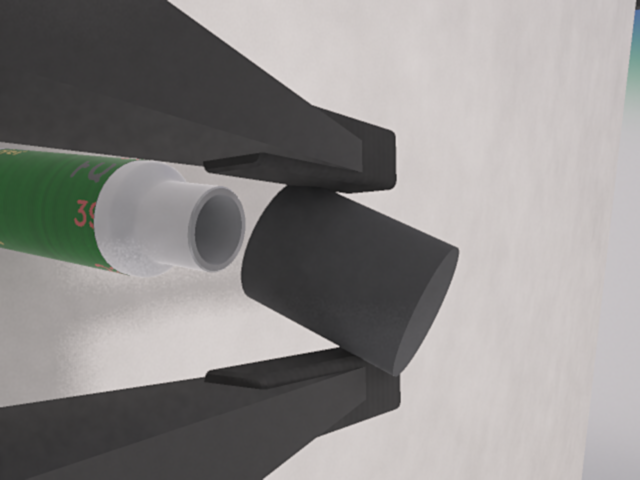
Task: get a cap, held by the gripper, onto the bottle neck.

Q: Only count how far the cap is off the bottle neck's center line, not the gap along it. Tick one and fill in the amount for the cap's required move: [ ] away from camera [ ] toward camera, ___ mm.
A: Away from camera, 2.3 mm
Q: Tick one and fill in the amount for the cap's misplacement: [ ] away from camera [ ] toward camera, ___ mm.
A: Toward camera, 2.3 mm
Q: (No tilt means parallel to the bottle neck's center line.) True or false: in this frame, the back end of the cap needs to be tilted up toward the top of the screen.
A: True
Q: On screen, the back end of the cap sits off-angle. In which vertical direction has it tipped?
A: Down
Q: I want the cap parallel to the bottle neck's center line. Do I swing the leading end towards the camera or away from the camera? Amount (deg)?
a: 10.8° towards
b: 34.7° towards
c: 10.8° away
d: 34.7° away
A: c
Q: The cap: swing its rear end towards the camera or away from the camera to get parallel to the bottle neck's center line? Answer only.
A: Towards
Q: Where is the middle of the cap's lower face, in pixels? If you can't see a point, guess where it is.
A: (278, 238)
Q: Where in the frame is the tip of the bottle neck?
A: (219, 229)
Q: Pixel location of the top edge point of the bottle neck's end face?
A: (225, 186)
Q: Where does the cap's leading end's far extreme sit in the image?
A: (304, 239)
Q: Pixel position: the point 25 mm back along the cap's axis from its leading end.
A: (419, 308)
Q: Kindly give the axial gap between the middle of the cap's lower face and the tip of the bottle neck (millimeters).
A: 14.3 mm
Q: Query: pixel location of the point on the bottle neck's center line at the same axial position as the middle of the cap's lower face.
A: (287, 239)
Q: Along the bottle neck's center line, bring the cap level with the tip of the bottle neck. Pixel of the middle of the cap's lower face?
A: (210, 228)
